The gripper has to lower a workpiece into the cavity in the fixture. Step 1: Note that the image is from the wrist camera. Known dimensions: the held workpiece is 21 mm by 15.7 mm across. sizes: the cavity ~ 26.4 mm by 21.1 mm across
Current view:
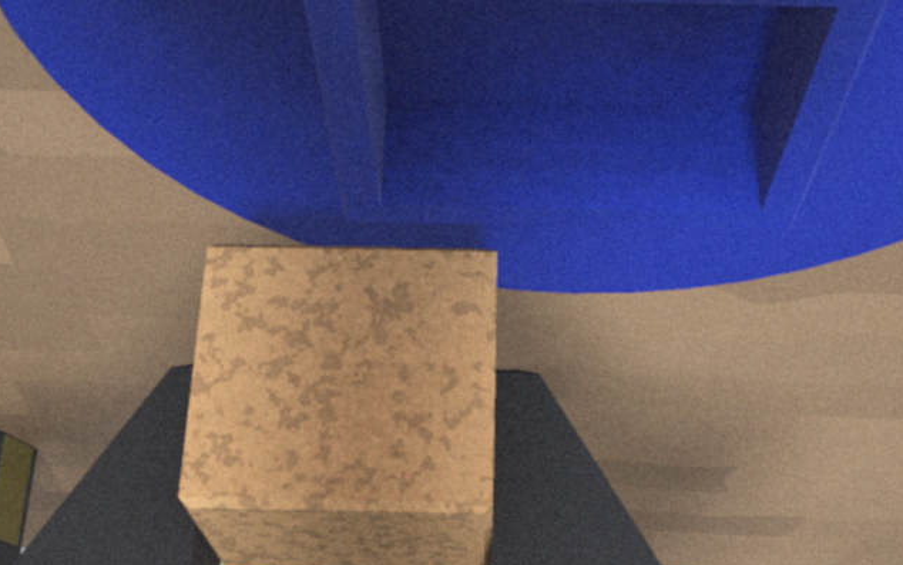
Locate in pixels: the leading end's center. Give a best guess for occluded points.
(362, 293)

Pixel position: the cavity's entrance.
(580, 117)

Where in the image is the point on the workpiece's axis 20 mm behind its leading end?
(346, 537)

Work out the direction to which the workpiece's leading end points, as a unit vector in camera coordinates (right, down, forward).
[0.02, -0.93, 0.38]

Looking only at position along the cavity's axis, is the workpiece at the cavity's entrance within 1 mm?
yes

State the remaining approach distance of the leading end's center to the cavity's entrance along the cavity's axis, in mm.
0 mm

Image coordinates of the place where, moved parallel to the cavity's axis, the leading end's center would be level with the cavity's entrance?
(362, 291)

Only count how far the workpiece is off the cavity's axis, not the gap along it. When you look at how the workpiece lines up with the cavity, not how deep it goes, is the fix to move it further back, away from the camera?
No

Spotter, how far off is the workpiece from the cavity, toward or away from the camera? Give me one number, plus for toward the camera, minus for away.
-24 mm

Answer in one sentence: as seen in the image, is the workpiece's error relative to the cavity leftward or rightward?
Its error is leftward.

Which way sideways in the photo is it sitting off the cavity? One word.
left

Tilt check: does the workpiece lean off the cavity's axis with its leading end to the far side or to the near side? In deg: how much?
0°

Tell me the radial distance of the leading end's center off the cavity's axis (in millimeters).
28 mm
